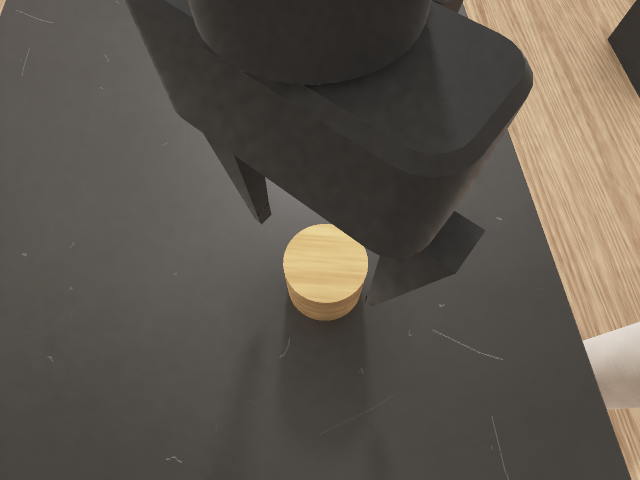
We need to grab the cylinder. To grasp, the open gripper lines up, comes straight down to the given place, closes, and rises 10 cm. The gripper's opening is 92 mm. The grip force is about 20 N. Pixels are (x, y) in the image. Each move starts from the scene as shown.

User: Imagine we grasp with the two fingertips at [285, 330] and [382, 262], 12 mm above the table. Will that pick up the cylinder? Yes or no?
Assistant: Yes

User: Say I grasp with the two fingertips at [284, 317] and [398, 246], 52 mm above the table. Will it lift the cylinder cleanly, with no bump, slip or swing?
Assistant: No.

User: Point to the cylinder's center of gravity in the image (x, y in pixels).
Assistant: [325, 273]

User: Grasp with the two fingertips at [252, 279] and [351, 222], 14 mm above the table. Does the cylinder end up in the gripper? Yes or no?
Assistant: No

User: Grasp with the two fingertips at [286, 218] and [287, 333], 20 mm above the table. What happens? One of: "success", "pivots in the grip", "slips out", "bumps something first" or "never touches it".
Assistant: slips out

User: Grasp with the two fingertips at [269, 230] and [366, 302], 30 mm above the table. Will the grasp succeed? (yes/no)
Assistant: yes

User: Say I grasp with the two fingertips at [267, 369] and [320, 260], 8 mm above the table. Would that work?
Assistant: No.

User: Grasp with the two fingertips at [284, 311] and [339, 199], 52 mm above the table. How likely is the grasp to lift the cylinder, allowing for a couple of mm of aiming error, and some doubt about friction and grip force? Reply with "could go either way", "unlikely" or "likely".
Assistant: unlikely

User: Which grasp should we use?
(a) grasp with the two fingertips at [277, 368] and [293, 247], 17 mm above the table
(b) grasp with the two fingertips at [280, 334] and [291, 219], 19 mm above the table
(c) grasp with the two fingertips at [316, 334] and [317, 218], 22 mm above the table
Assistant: (c)

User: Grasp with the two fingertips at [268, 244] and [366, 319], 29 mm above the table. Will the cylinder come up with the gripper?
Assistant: Yes.

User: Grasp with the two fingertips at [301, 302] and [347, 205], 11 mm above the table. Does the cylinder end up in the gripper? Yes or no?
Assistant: No
